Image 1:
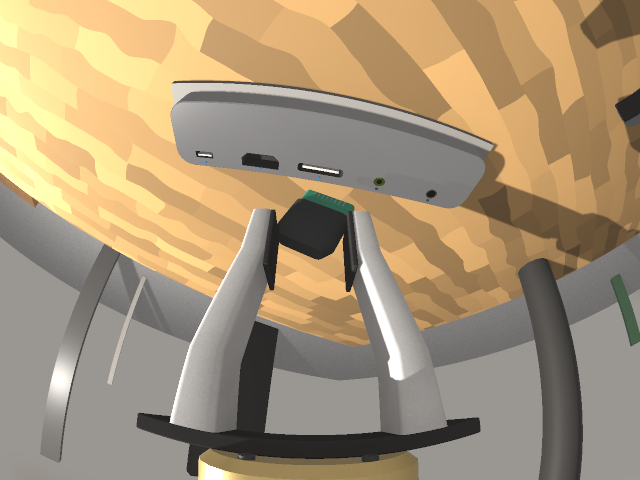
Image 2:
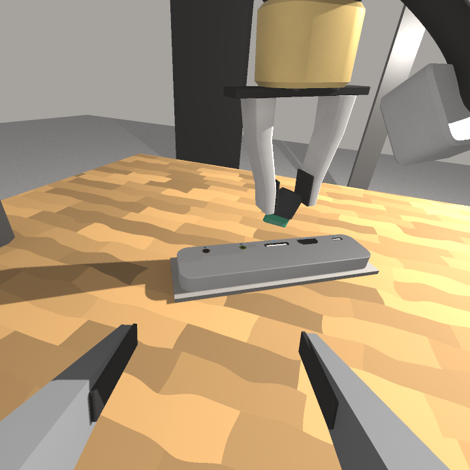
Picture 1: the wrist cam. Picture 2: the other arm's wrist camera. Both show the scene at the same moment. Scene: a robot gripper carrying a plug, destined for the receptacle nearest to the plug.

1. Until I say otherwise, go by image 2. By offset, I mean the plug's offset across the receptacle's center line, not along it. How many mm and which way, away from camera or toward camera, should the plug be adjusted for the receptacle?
3.7 mm away from the camera.
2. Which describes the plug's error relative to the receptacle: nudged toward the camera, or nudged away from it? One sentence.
It's nudged toward the camera.
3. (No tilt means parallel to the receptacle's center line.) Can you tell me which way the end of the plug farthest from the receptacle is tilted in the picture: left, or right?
Right
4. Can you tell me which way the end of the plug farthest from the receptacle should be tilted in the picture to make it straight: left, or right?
Left
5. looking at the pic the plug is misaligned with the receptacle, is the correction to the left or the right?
to the right
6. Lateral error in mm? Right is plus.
-6.6 mm
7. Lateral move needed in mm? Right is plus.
6.6 mm
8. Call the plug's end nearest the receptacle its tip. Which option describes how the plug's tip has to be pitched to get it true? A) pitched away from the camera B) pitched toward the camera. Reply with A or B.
A
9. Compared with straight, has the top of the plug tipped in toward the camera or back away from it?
It has tipped 11 degrees back away from the camera.
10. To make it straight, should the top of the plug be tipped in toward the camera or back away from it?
It should be tipped 11 degrees in toward the camera.
